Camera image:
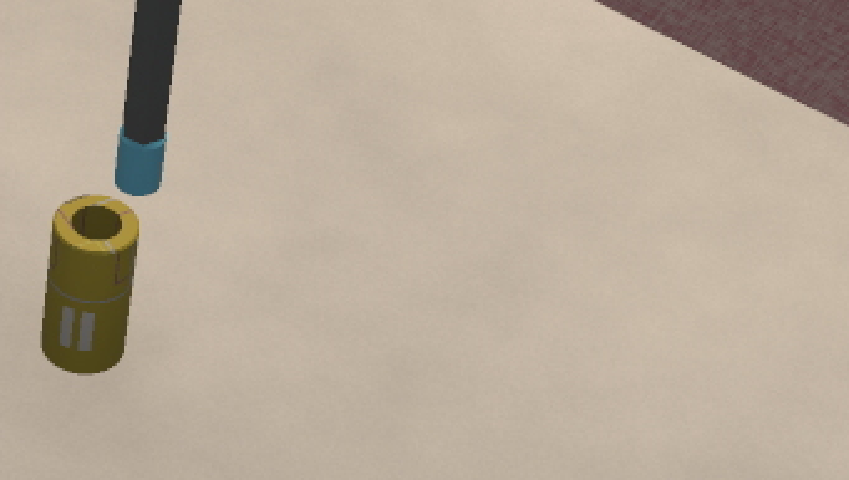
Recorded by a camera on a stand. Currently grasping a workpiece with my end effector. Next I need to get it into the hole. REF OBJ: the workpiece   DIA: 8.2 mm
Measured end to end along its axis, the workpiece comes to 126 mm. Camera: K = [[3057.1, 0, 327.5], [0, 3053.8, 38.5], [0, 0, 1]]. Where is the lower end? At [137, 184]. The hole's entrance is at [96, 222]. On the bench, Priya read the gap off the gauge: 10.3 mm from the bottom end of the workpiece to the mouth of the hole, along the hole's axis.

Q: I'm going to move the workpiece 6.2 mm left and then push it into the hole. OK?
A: Yes. It's already straight, so go ahead.
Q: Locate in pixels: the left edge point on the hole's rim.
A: [71, 220]
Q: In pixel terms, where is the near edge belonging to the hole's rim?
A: [94, 240]
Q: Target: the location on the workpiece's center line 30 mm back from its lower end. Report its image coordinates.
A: [152, 51]
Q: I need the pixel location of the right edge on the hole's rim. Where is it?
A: [122, 225]
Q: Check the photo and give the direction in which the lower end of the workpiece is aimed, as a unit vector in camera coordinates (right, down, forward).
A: [-0.13, 0.77, 0.62]
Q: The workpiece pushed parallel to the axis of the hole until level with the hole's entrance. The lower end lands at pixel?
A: [131, 228]
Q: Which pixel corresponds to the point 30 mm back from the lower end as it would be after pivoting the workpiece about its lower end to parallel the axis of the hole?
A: [153, 52]
